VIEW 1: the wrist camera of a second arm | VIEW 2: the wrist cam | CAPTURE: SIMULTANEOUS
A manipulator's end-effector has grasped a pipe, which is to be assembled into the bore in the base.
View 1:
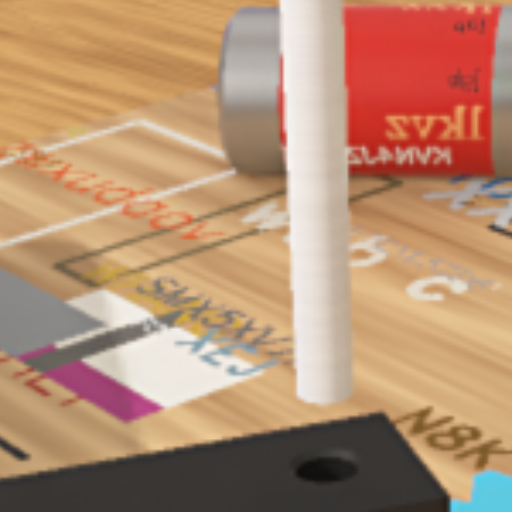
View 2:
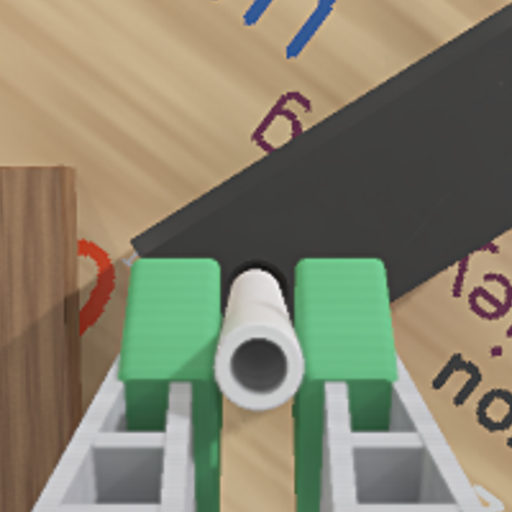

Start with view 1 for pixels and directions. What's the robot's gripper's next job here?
It's lined up and straight, so guide it straight in.
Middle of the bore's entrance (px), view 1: x=326, y=465
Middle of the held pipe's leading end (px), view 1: x=325, y=391
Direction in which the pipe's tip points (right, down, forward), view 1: [0.08, 0.84, 0.53]
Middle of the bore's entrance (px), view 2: x=256, y=291
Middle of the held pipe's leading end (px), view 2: x=255, y=294
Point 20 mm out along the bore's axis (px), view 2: x=257, y=300
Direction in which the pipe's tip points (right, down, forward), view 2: [0.00, -0.09, 1.00]
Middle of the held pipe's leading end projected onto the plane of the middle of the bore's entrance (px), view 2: x=255, y=290
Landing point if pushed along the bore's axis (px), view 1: x=328, y=466
